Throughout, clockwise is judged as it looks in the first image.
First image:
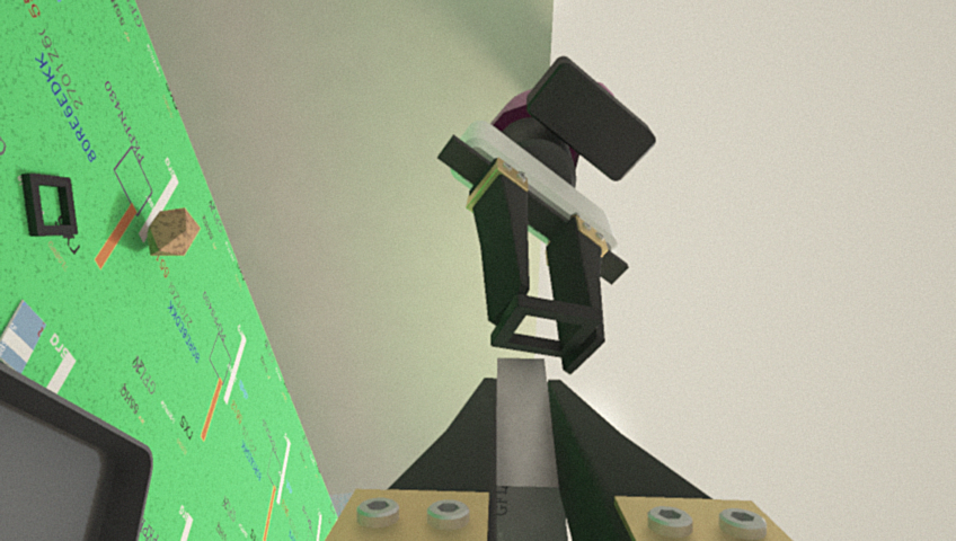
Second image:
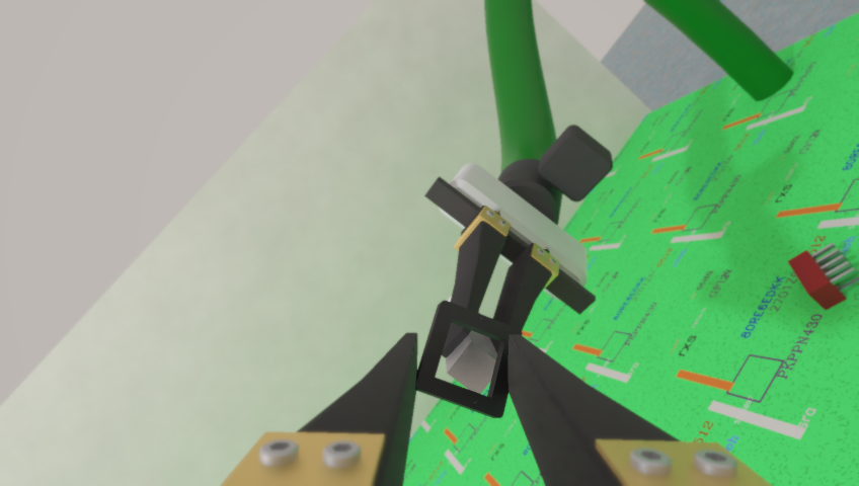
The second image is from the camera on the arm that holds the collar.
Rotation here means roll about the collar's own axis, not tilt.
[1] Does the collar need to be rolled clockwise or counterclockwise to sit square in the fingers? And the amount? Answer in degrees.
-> 16° clockwise
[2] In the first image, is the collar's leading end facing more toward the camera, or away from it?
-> toward
